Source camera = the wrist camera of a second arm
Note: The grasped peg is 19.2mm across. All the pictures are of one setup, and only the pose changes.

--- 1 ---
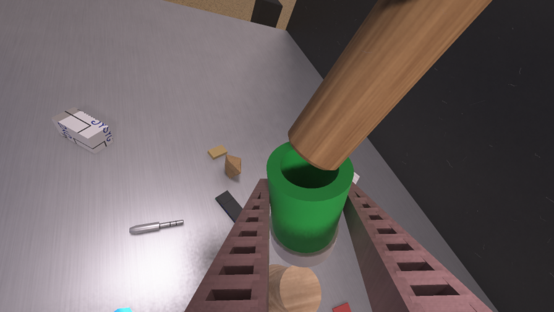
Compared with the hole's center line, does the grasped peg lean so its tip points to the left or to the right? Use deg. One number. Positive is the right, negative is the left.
-30
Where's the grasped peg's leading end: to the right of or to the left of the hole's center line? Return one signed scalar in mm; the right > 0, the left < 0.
0.0
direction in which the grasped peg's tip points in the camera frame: [-0.52, 0.72, 0.46]

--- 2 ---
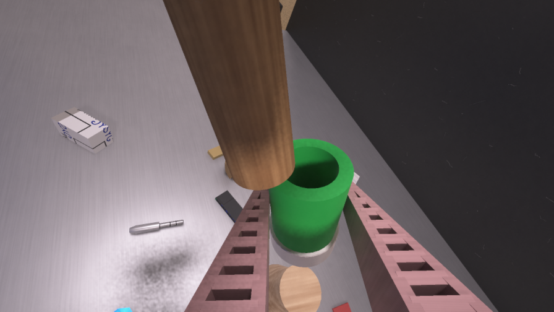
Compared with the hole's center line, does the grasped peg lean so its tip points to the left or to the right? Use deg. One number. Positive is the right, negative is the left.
+5
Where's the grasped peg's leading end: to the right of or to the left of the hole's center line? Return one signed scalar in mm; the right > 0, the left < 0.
-14.5
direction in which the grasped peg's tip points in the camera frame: [0.13, 0.74, 0.66]

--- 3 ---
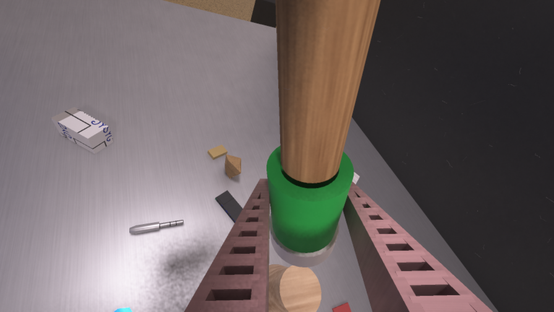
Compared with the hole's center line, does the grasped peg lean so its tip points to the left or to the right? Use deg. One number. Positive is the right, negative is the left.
0
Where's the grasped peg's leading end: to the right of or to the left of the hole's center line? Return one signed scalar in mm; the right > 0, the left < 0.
0.0
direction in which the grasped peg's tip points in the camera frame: [0.03, 0.71, 0.70]

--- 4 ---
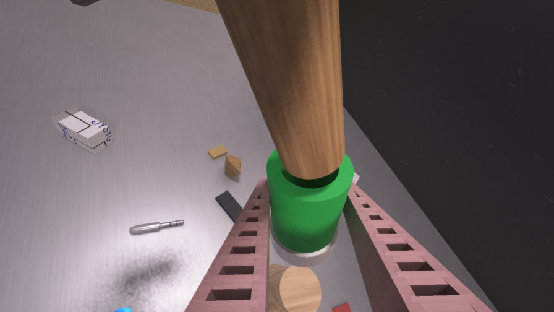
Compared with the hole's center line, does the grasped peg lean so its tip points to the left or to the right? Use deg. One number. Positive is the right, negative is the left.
+12
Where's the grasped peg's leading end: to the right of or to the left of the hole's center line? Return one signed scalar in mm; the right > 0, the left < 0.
+0.7
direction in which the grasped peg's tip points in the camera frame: [0.27, 0.62, 0.74]

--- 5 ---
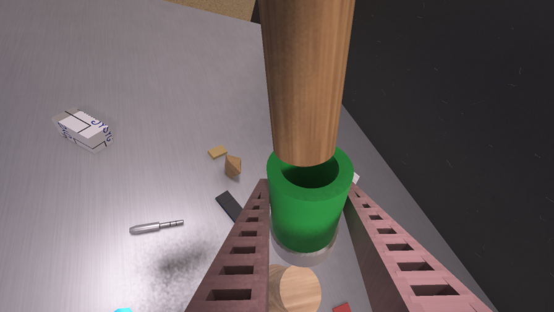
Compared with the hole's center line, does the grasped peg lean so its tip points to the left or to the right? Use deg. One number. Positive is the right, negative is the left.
+3
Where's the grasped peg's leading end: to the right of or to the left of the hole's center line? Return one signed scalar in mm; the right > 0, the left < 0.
-2.2
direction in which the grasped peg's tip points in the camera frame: [0.07, 0.77, 0.64]

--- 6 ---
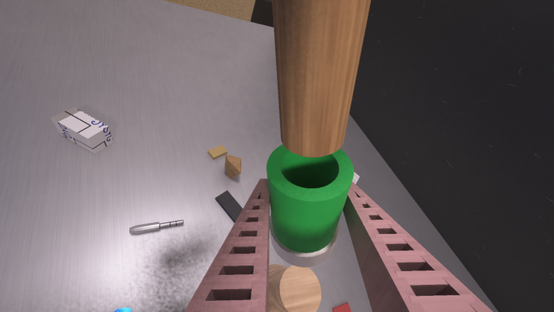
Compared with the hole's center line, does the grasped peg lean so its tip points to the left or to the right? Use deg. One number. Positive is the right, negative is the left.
+2
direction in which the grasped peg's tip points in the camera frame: [0.06, 0.73, 0.68]

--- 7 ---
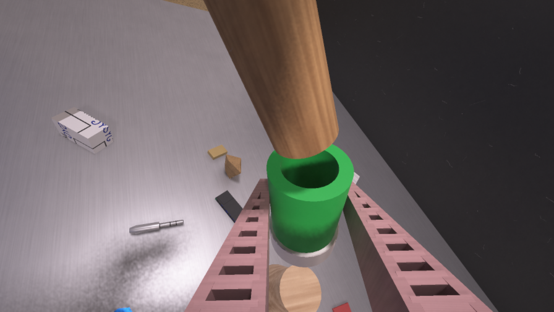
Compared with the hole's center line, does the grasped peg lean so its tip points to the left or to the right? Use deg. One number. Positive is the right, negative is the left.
+17
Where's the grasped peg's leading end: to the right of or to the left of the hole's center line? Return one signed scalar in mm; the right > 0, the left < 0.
-1.9
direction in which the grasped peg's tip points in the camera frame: [0.33, 0.68, 0.65]

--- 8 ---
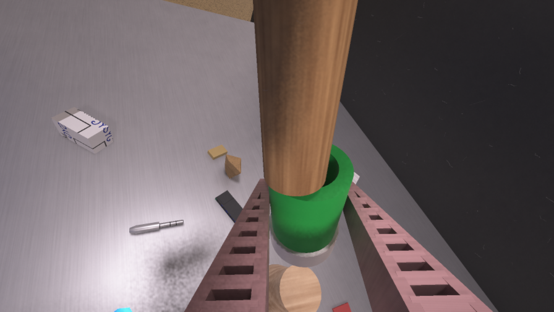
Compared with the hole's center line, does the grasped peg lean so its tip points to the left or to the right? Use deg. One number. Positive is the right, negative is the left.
-1
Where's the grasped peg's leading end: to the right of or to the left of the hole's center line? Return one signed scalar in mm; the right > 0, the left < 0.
-4.6
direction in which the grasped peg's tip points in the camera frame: [0.00, 0.79, 0.61]
